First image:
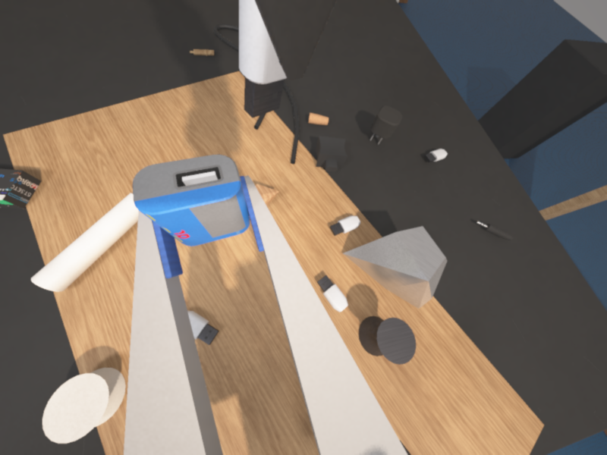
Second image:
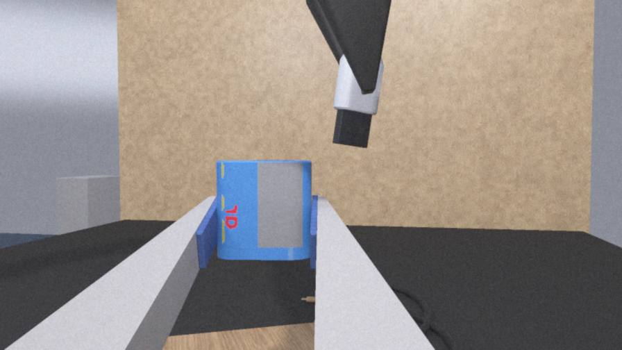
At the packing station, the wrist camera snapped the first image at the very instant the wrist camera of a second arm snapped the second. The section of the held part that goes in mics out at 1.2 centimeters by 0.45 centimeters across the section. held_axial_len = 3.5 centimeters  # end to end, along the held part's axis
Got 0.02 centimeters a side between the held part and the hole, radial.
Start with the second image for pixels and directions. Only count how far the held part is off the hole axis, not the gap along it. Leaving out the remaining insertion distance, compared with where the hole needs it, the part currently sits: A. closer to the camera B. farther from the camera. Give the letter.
B

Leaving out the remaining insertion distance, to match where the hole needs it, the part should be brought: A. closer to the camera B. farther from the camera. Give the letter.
A

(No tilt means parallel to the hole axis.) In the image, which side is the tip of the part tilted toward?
Left

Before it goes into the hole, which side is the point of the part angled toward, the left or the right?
It's angled toward the left.

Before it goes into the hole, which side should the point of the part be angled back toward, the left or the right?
It should be angled back toward the right.

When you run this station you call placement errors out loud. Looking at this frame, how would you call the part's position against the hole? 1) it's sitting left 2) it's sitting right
2

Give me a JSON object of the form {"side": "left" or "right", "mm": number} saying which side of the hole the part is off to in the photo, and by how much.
{"side": "right", "mm": 25}
